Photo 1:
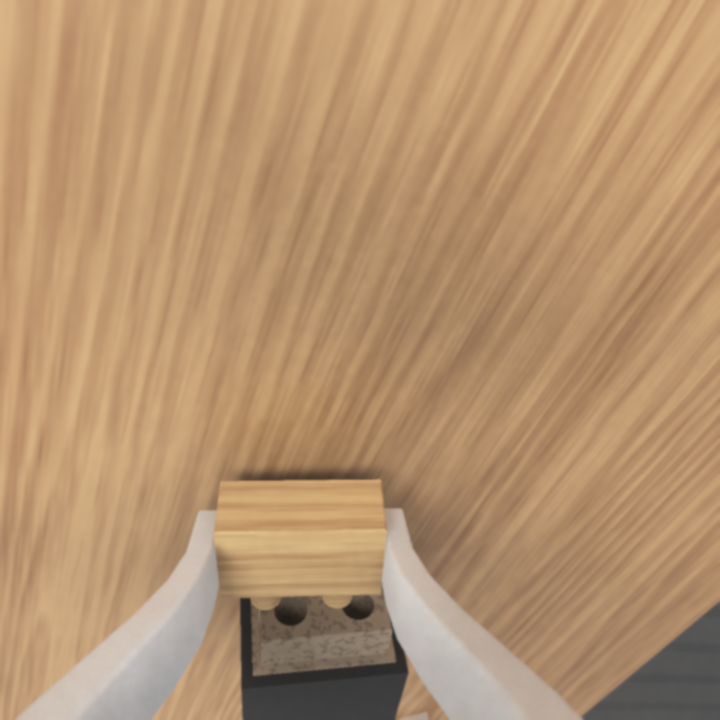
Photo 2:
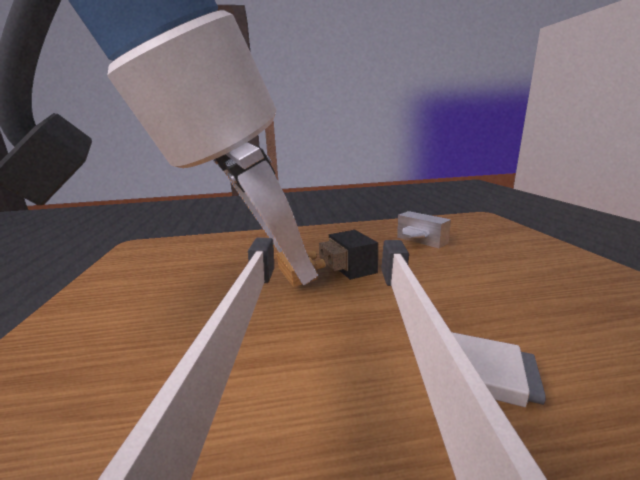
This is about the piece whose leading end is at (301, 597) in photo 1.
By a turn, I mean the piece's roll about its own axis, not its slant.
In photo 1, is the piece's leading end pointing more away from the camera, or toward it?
away
